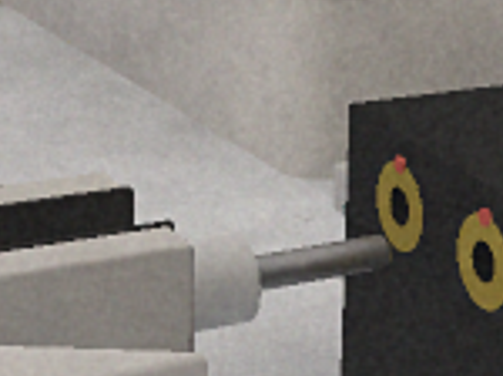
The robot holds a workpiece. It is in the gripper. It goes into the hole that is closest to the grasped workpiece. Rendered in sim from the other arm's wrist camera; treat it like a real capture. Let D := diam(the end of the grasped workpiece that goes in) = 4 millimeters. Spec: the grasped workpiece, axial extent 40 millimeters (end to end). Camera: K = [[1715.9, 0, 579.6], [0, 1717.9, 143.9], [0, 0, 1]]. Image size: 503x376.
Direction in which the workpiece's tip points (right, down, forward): [0.82, -0.12, 0.56]
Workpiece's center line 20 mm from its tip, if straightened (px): (223, 279)
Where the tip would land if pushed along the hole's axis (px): (407, 246)
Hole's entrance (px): (399, 206)
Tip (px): (385, 250)
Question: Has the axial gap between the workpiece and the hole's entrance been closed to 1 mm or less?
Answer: No
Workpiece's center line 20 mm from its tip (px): (223, 279)
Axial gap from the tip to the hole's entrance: 2.8 mm
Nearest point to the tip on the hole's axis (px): (378, 210)
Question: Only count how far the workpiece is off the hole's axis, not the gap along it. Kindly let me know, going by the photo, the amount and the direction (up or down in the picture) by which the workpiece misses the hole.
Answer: Down, 4.8 mm
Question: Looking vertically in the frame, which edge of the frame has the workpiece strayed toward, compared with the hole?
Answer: The bottom edge
